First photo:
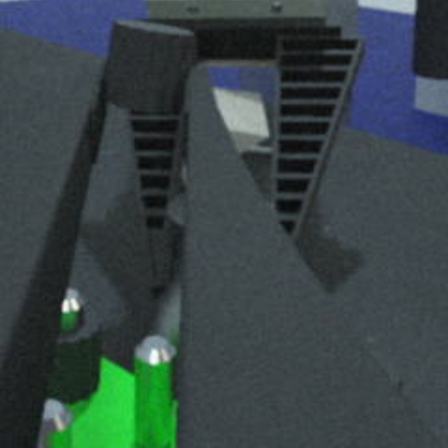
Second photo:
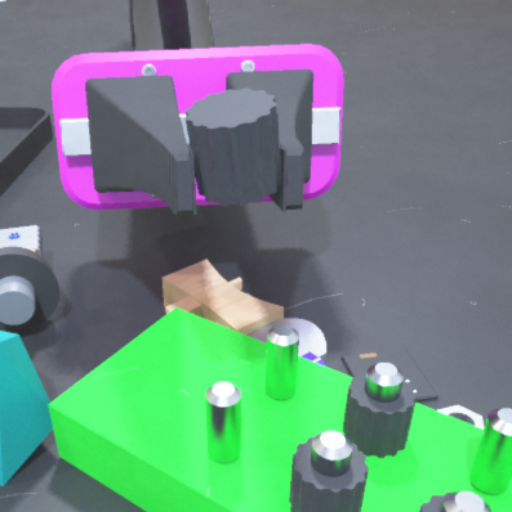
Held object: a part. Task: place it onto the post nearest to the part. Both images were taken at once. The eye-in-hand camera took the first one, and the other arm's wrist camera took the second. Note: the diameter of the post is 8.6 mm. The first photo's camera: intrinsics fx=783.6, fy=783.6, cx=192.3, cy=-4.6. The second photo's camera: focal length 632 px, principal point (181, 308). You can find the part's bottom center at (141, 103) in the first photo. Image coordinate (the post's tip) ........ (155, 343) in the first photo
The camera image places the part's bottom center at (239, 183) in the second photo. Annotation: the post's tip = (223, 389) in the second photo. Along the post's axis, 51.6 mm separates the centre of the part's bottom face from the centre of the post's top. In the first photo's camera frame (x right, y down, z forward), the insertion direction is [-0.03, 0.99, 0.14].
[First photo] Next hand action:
Swing the part's top 8° left and 5° to the near side, pivoting on its bottom. Shift the part 0.0038 m right and 0.0009 m to the far side. Then slide it straight on.
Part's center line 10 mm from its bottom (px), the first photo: (149, 53)
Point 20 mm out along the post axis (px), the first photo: (157, 252)
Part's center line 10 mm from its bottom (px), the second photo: (233, 135)
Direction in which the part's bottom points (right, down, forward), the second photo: [0.17, 0.75, 0.64]
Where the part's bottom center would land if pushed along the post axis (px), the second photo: (238, 385)
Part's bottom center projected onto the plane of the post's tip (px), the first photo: (137, 345)
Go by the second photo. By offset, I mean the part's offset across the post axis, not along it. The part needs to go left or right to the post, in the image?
Left
